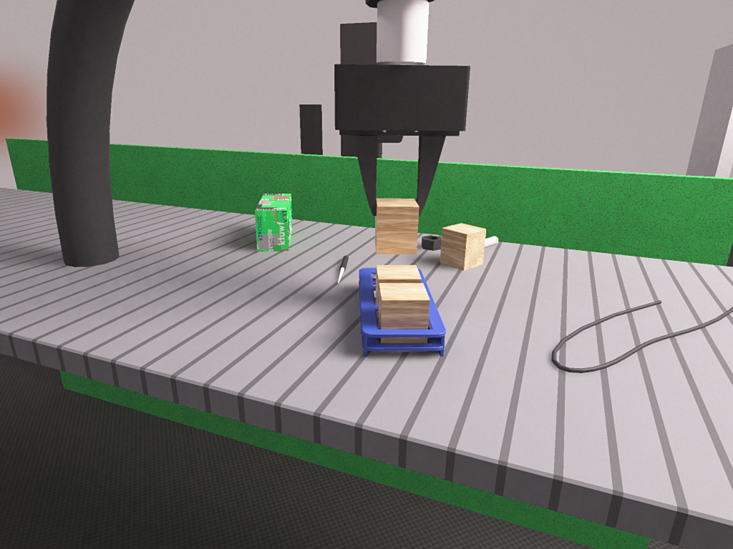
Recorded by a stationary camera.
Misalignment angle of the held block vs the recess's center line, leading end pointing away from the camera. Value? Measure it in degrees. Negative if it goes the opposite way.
0
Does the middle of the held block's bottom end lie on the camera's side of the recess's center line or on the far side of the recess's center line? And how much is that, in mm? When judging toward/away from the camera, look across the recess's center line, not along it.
Unclear from this view: somewhere between 22.0 mm to the camera's side and 7.0 mm to the camera's side. A closer look or another angle would help.
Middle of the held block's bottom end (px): (394, 248)
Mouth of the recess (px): (392, 278)
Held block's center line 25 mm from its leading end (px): (395, 228)
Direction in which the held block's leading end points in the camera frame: [-0.01, 0.94, 0.34]
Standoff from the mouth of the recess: 42.2 mm
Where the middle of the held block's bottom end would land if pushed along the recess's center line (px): (393, 282)
